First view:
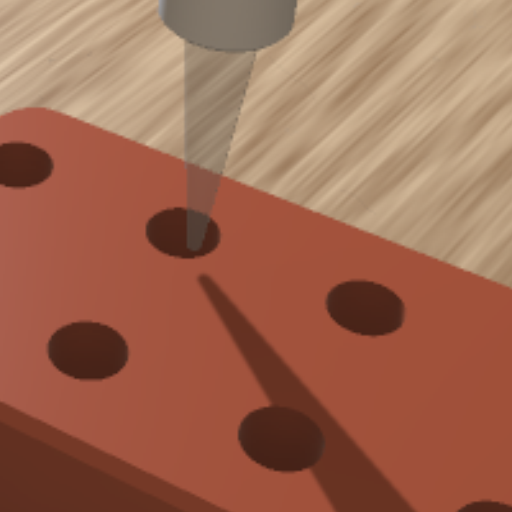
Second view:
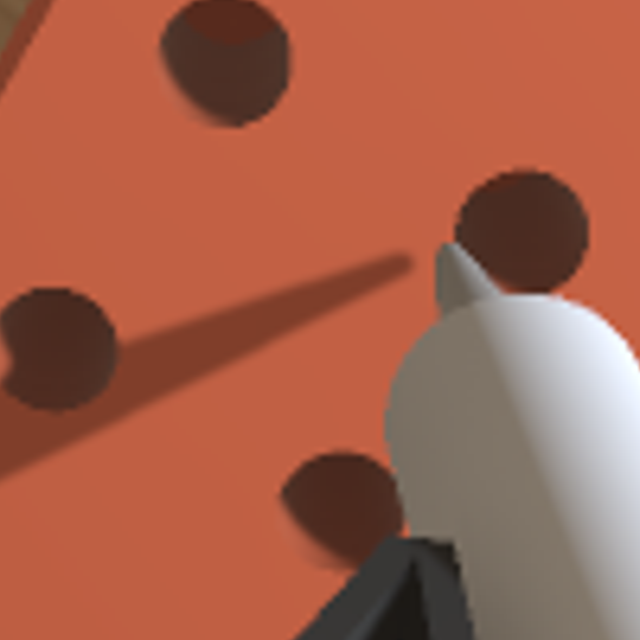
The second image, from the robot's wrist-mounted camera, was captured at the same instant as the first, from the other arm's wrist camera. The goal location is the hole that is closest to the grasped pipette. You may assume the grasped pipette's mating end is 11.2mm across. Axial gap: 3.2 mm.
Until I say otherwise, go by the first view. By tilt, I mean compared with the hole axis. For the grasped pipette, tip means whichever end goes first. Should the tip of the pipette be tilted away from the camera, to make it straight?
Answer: Yes

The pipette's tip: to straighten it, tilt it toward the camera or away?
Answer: Away, by 3°.

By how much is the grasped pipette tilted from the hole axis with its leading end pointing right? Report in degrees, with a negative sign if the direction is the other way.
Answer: -1

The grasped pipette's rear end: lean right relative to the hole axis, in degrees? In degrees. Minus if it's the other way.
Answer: 1

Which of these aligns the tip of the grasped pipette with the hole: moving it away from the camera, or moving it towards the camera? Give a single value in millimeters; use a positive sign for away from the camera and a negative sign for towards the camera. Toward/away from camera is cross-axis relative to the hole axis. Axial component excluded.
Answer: 6.4
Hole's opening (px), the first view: (183,232)
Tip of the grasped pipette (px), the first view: (193,246)
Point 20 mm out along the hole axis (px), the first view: (194,134)
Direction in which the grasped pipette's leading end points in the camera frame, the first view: [-0.03, 0.84, 0.55]
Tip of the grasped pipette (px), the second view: (449,255)
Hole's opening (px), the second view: (521,235)
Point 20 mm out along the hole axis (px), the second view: (543,297)
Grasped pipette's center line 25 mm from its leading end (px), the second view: (485,343)
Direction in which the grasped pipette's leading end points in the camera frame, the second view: [0.00, -0.35, 0.94]
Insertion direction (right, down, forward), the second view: [0.06, -0.33, 0.94]
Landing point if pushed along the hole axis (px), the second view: (447,245)
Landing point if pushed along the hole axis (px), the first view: (192,261)

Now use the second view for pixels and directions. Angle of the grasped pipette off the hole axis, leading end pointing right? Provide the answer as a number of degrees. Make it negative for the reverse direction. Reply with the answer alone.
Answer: -3
